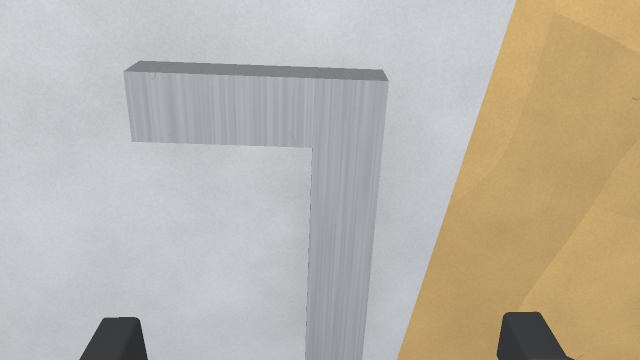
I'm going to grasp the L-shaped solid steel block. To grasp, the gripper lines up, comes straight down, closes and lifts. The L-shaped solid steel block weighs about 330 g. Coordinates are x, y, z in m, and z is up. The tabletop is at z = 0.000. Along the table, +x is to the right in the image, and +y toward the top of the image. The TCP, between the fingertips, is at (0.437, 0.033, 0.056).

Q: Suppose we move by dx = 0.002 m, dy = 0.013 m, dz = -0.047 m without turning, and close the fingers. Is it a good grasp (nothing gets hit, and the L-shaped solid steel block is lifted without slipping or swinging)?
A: Yes

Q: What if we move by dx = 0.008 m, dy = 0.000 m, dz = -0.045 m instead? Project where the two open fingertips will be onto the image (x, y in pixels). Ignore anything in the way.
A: (213, 238) and (477, 235)

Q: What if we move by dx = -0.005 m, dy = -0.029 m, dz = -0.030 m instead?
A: (171, 343) and (438, 340)
